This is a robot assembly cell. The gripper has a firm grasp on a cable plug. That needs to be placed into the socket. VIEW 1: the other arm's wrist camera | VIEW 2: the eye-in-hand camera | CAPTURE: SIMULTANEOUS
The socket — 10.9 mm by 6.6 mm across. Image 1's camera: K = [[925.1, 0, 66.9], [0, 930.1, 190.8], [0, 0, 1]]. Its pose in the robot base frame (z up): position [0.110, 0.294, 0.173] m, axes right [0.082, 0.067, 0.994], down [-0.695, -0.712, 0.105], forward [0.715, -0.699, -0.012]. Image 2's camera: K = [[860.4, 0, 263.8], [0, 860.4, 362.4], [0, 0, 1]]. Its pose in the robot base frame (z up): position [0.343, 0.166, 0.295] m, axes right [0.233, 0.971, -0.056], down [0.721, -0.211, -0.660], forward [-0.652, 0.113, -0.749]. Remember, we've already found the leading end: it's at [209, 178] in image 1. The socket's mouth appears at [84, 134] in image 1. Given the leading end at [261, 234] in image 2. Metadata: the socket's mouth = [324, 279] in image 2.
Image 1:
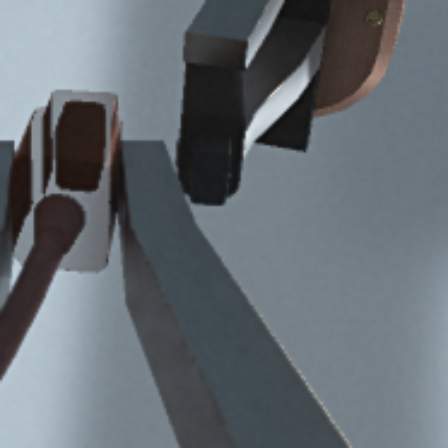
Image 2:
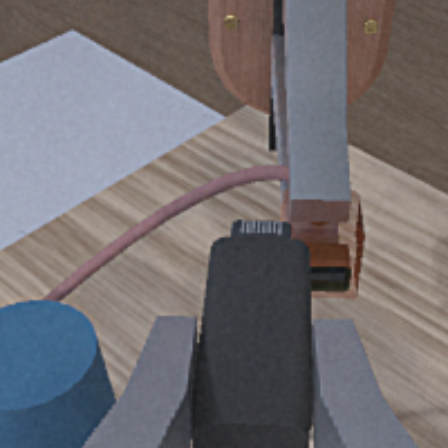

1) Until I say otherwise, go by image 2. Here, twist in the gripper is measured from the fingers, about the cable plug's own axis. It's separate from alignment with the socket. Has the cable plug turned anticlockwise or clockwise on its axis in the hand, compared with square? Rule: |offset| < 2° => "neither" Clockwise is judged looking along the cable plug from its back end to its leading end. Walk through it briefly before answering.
Across its leading end, its midline runs from [231, 233] to [291, 235]
Square in the fingers, that would run from [231, 233] to [291, 235]
So it's rolled about 0°
Final answer: neither
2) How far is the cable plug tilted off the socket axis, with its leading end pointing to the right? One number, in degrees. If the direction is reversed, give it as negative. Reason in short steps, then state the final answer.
Leading end at [261, 234]
30 mm back along its center line: [255, 349]
If it were straight, that would be at [260, 348]
The difference has a component of 5.0 px to the left
At about 6.51 px/mm, that's 5.0 / 6.51 = 0.8 mm
Its back end leans asin(0.8 / 30) = 2° that way, so its leading end points to the right
Final answer: 2
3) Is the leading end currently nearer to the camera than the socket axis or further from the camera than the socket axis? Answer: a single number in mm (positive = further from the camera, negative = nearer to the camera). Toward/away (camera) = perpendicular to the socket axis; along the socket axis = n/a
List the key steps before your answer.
Image 2: leading end at [261, 234], socket at [324, 279]
Image 1: leading end at [209, 178], socket at [84, 134]
Let g be the gap along the axis, d the offset away from image 2's camera, and s the offset to the right in image 2
s ≈ -11.7 mm
In image 2 it looks -8.8 mm out along the axis: 0.62 g + 0.78 d + 0.04 s = -8.8
In image 1 it looks 22.6 mm across the axis (right is positive): -0.99 d - 0.16 s = 22.6
Solving: g = 12.9 mm, d = -20.9 mm
Final answer: -20.9
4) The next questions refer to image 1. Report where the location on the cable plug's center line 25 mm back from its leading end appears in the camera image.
[210, 117]
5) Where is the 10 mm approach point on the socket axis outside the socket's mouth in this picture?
[92, 106]
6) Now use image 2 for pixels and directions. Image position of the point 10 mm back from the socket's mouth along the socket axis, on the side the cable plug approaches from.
[326, 310]
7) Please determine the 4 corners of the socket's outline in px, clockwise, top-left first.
[298, 265], [352, 267], [349, 292], [297, 291]
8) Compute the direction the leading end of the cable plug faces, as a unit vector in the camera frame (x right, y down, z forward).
[0.03, -0.70, 0.72]
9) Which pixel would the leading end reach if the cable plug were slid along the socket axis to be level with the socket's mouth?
[261, 194]
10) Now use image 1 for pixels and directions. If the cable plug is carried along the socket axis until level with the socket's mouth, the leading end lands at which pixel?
[208, 219]
